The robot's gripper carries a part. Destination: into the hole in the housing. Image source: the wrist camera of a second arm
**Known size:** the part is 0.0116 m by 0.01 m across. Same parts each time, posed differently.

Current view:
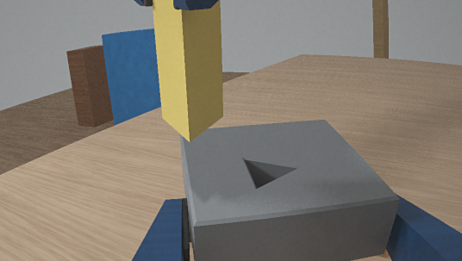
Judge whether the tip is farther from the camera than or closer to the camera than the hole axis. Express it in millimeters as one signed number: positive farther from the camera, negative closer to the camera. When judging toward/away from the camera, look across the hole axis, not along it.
-10

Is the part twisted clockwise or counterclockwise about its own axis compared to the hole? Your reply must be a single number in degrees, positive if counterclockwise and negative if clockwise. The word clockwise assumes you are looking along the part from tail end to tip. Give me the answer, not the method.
22

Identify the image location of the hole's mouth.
(266, 170)

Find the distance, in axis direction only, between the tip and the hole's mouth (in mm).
16 mm

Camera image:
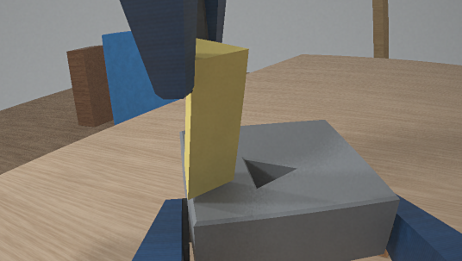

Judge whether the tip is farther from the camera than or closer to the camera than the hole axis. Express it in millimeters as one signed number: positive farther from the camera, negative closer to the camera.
-7

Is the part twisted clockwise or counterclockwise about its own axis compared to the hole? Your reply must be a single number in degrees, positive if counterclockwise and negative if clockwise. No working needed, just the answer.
-1

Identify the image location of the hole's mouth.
(266, 170)

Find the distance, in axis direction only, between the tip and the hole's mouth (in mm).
1 mm
